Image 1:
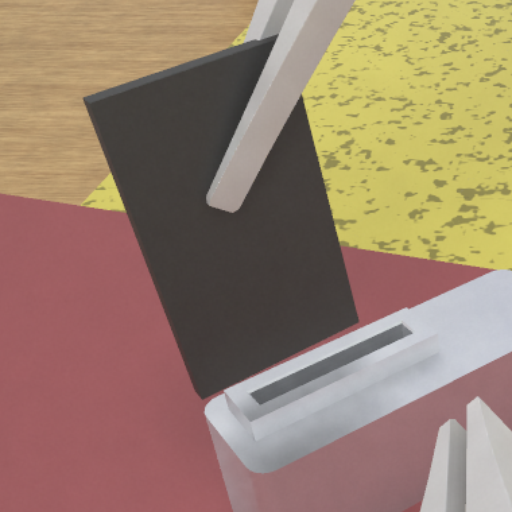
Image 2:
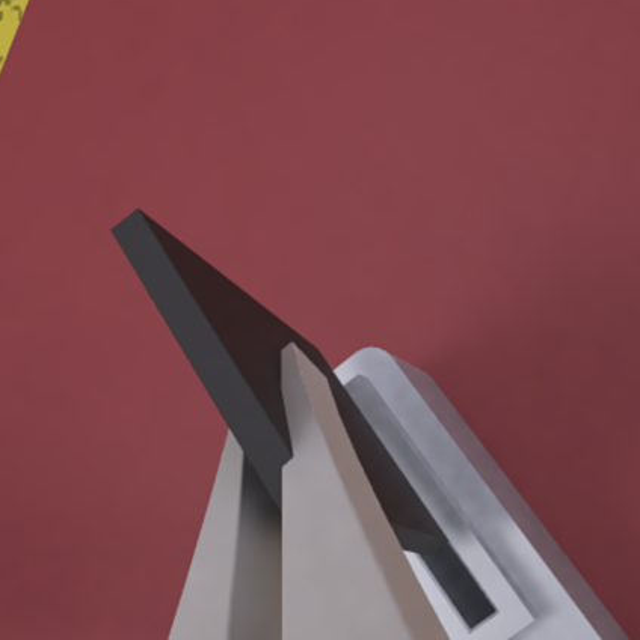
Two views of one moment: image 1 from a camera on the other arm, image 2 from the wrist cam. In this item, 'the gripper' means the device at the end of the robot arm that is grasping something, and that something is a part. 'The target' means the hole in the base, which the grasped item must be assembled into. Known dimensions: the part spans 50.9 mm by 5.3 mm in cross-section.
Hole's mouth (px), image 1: [333, 360]
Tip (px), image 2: [370, 446]
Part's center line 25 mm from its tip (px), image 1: [257, 283]
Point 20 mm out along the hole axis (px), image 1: [324, 306]
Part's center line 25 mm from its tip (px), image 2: [337, 428]
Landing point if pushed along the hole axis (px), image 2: [380, 448]

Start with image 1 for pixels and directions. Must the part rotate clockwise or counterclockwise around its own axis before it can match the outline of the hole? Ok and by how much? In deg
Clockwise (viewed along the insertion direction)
0°
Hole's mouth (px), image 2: [408, 513]

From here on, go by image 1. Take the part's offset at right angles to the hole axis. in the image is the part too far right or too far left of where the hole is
too far left

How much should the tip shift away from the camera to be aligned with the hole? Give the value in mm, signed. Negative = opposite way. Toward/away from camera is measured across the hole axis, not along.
2.6

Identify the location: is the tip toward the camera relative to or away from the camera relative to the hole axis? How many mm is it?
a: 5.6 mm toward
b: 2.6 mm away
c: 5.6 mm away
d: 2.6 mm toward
d
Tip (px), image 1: [279, 356]

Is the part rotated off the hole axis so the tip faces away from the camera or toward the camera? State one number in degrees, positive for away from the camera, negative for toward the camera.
-3

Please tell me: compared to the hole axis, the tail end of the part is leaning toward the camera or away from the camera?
Away
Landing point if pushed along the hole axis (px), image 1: [284, 376]

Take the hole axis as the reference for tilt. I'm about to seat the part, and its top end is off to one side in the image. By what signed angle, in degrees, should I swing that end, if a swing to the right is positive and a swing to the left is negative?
4°

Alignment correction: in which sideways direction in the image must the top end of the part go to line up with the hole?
Right
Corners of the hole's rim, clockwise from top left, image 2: [330, 425], [352, 407], [496, 611], [469, 630]
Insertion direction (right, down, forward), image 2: [0.38, 0.22, 0.90]
